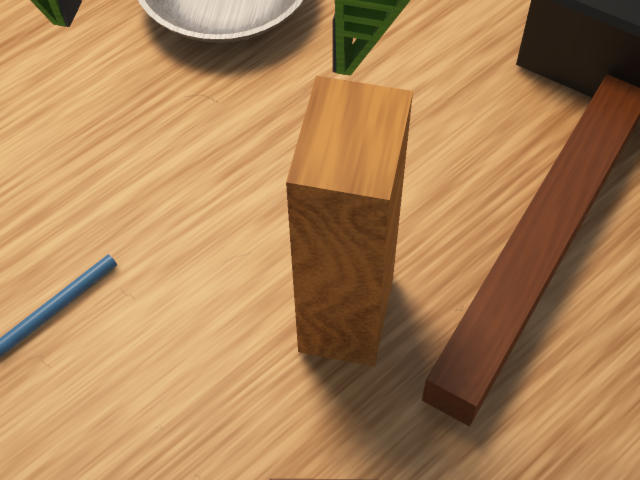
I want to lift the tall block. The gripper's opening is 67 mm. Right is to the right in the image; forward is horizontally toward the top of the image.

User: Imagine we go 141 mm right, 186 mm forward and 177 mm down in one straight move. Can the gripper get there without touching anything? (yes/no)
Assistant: no
